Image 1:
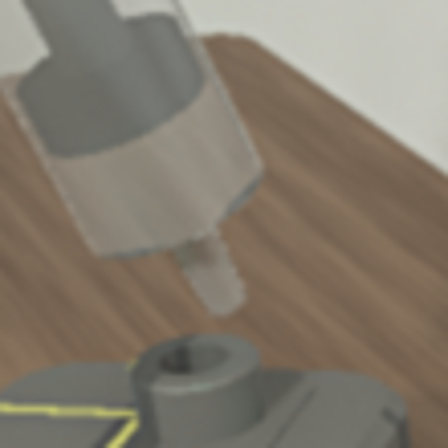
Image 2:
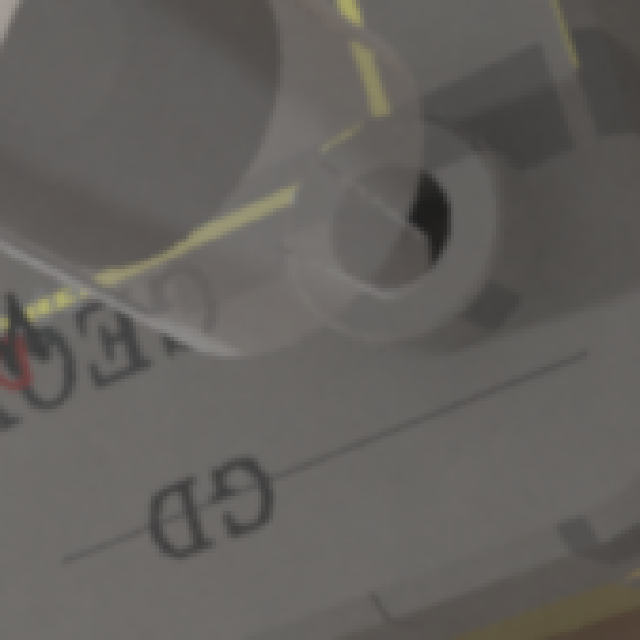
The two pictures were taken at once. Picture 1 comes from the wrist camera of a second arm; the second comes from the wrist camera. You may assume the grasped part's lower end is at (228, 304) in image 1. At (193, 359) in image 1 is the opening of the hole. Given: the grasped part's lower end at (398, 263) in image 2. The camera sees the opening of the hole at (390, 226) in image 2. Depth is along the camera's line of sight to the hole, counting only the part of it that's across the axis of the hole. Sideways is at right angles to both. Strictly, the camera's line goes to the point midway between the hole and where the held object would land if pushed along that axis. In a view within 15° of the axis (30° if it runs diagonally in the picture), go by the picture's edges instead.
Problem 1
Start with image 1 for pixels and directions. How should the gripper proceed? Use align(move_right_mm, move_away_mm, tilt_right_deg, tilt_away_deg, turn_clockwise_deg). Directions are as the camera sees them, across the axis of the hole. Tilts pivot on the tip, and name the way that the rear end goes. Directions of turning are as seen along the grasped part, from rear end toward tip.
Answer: align(-4.3, 0.4, 17, 2, 0)
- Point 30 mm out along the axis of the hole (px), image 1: (145, 76)
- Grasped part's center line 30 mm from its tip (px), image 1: (90, 43)
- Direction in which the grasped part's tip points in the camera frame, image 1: [0.32, 0.80, 0.51]
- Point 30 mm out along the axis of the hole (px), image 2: (161, 112)
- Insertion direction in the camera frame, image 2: [0.56, 0.05, 0.83]
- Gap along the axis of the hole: 6 mm
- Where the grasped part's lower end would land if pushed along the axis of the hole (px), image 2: (434, 280)
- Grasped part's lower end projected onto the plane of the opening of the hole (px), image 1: (236, 354)
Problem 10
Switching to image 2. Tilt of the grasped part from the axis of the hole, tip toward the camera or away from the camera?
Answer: Toward
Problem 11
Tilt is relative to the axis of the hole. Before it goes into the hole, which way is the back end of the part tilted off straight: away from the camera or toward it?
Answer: The back end is tilted 16.7° away from the camera.
